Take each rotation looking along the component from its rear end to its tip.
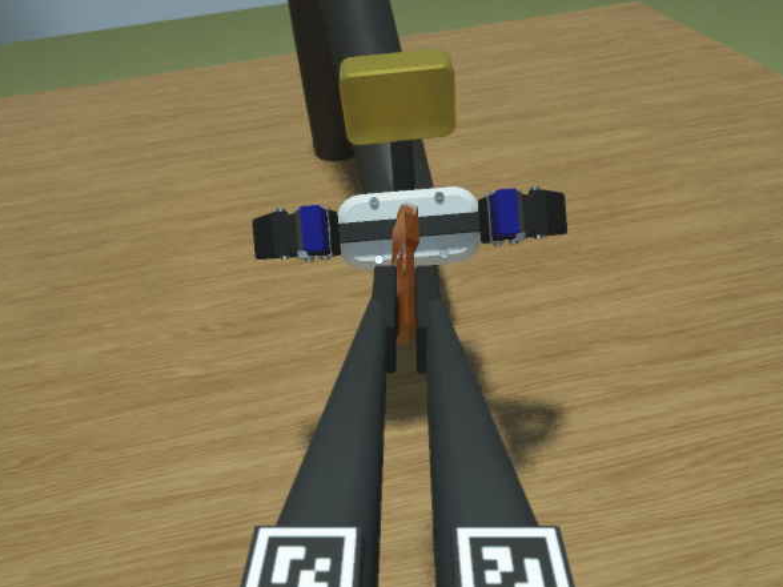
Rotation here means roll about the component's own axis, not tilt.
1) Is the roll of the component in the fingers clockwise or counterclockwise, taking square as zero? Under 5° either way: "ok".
Clockwise
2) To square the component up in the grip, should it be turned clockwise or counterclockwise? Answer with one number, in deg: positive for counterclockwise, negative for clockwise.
21
